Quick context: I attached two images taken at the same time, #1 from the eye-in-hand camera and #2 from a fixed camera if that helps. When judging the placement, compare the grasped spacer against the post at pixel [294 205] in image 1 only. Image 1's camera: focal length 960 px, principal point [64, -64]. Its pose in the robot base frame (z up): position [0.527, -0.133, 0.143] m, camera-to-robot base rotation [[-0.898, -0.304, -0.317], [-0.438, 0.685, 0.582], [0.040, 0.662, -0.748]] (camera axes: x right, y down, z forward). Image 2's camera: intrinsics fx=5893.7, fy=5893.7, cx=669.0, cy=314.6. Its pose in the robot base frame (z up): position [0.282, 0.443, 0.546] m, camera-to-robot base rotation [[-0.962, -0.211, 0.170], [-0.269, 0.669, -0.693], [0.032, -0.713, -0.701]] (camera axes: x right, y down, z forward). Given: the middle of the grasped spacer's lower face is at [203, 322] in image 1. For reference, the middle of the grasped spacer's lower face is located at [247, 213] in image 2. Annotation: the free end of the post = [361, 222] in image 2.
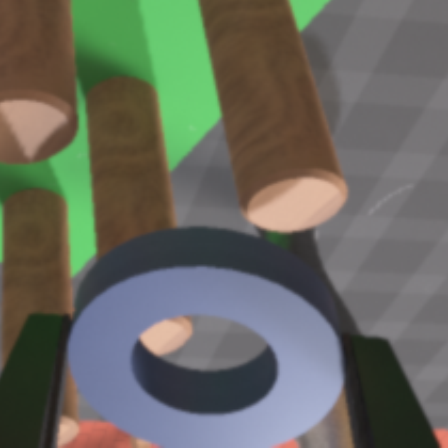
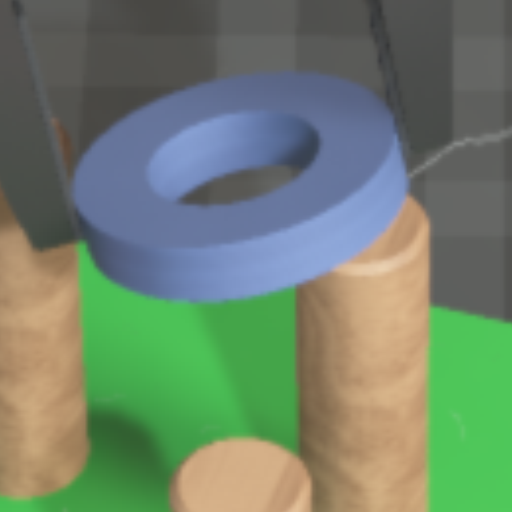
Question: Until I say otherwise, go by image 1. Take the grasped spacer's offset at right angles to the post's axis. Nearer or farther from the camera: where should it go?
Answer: nearer

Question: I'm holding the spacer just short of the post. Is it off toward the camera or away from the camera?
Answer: It's off away from the camera.

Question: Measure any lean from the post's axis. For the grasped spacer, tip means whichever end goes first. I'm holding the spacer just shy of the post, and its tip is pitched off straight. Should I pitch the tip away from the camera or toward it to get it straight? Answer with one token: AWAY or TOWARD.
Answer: TOWARD

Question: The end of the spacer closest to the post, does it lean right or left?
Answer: It leans right.

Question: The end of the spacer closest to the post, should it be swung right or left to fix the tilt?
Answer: It should be swung left.

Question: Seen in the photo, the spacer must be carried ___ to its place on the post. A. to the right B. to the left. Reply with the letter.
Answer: A
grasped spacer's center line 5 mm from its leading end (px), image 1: [203, 351]
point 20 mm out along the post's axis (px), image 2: [360, 97]
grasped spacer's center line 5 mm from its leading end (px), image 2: [238, 176]
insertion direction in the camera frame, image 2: [-0.03, 0.71, 0.70]
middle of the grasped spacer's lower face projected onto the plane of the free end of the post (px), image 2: [249, 291]
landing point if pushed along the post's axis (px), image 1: [191, 243]

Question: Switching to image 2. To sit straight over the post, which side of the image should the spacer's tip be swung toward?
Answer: Left
